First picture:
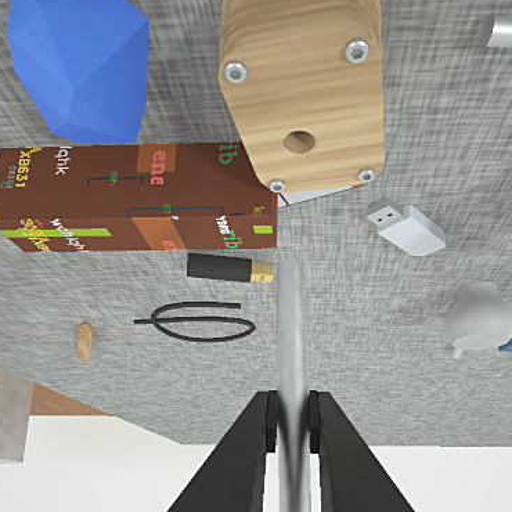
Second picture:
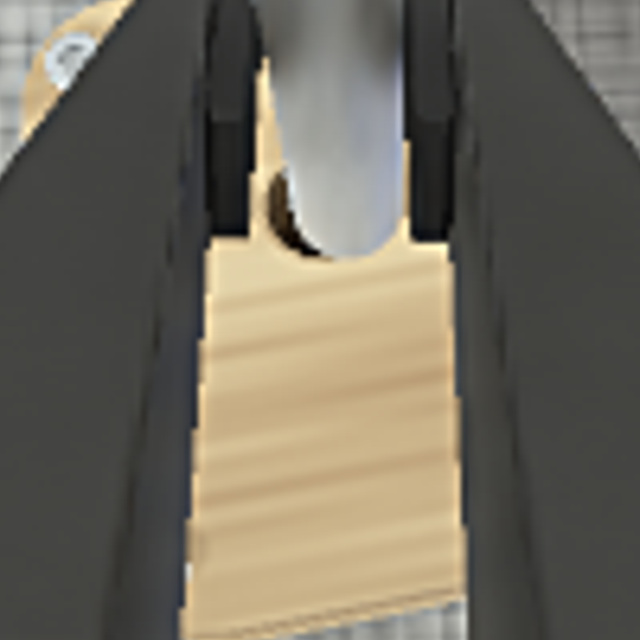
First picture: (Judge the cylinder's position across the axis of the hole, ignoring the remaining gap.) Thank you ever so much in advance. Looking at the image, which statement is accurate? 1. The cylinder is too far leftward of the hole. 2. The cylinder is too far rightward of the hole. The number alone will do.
1

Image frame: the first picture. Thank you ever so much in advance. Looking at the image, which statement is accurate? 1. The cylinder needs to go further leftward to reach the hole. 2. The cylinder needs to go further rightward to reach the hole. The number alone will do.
2

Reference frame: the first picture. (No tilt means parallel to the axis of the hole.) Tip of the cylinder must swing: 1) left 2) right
2

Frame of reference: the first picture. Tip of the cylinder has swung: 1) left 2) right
1

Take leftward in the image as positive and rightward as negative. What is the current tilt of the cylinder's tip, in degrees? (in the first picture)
2°

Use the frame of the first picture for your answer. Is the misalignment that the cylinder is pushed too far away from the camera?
No

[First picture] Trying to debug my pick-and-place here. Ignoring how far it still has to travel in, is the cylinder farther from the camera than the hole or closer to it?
Closer

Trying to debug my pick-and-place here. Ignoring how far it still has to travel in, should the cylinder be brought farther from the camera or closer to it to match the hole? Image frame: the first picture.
Farther
